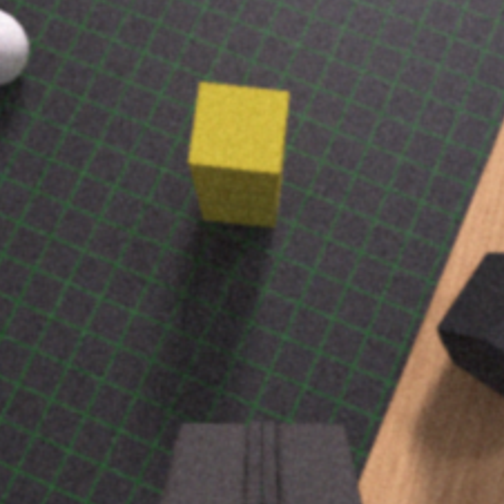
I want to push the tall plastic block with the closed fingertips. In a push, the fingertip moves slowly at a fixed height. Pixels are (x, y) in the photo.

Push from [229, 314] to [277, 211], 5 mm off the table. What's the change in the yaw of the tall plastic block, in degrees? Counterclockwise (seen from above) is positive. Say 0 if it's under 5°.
19
